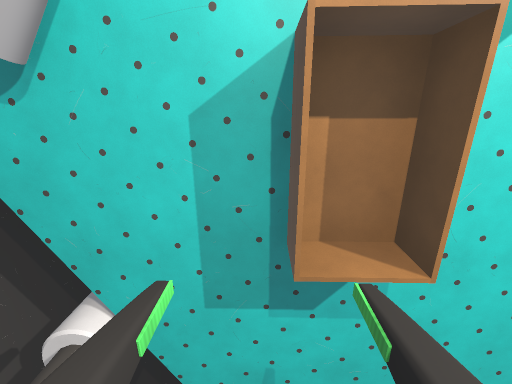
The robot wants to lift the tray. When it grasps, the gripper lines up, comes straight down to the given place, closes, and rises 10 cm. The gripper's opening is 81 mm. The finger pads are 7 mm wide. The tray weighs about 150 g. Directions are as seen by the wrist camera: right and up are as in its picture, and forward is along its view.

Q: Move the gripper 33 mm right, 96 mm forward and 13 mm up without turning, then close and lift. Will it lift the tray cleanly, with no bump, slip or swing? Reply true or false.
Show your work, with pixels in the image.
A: Open fingertips: (251, 227) and (348, 228)
Their height above the table: 23 mm
Way in: clear.
The fingers overlap it by 33 mm from their tips.
Width at the pads: 3 mm
Once gripped, the pads press on it head-on.
Weight: about 150 g
Center of mass: (361, 155), 79 mm horizontally from the middle of where it's gripped
The pads can hold that.
Answer: true

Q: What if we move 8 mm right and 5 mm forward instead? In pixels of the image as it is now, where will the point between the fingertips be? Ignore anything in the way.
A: (278, 283)

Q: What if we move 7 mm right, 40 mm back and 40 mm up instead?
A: (290, 203)

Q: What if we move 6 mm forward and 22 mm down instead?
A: (262, 328)

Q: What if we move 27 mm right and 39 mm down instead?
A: (321, 373)
